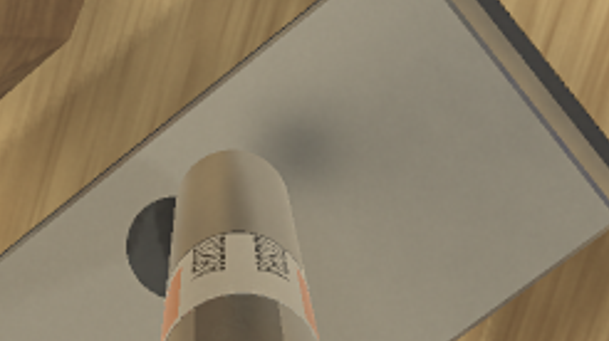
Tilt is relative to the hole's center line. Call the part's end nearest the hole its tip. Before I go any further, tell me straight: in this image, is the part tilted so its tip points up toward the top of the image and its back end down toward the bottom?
Yes

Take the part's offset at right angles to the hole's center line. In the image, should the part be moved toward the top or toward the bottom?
Bottom

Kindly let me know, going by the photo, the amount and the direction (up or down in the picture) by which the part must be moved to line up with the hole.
Down, 12 mm

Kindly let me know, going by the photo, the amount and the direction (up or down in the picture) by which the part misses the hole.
Up, 12 mm

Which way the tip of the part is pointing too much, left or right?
It points too much to the left.

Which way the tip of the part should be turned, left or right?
It should be turned to the right.

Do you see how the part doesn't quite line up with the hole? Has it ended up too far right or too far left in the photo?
It's ended up too far right.

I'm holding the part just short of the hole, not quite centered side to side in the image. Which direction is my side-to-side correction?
Leftward.

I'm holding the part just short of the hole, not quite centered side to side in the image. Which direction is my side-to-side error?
Rightward.
